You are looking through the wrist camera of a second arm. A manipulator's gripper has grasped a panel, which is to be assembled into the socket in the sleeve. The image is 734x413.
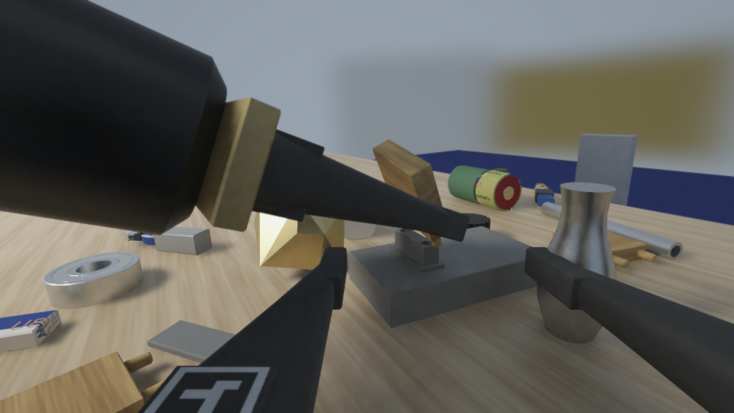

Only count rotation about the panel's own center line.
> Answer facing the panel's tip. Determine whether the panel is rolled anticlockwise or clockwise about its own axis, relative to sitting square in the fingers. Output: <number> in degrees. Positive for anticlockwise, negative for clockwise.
14
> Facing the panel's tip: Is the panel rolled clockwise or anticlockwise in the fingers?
Anticlockwise
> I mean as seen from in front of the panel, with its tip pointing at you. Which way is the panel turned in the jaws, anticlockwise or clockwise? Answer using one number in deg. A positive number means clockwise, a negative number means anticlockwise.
-14
